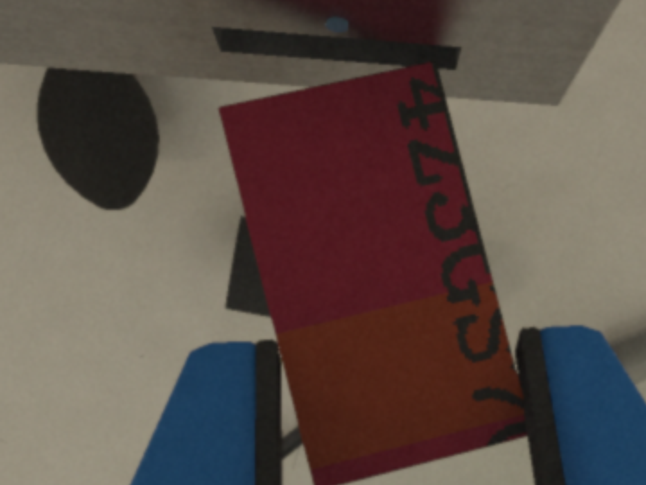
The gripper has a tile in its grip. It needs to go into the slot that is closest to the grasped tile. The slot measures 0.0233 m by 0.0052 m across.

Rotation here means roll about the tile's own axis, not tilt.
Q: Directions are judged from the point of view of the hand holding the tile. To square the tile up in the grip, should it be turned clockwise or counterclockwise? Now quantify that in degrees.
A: 0°
